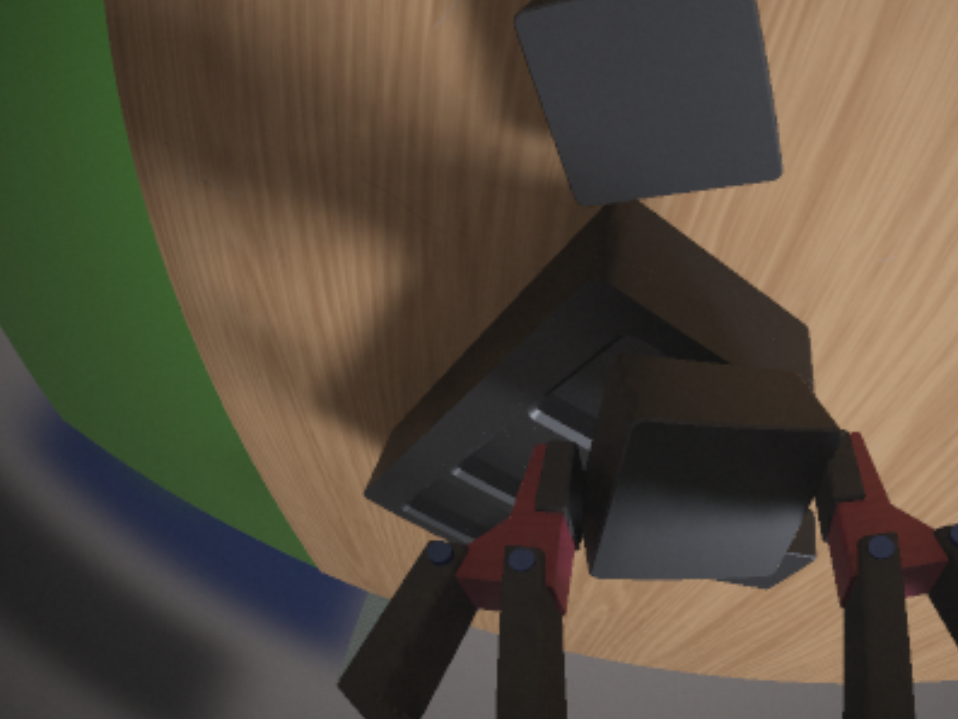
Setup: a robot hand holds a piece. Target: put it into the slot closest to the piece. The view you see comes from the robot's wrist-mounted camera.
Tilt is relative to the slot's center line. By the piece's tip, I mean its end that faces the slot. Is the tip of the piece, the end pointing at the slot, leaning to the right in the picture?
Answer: No

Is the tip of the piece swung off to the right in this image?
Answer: No.

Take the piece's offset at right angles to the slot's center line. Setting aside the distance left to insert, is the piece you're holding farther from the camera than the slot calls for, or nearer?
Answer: Nearer

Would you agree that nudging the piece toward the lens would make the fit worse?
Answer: Yes

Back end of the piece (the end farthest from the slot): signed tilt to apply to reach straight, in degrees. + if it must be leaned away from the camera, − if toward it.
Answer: 19°

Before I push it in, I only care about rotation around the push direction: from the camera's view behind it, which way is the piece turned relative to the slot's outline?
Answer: Counterclockwise

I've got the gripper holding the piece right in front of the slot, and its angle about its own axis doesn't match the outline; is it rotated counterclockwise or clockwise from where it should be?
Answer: It's rotated 24° counterclockwise from where it should be.

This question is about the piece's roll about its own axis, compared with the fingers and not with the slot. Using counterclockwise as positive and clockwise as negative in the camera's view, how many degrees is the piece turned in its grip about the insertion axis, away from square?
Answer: -18°

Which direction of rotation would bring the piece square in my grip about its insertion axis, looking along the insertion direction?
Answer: Counterclockwise

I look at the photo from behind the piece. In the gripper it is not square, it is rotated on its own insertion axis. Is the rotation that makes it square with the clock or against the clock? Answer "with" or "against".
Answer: against

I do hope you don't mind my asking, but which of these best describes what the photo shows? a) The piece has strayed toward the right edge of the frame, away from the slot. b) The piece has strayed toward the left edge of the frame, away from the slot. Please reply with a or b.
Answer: a
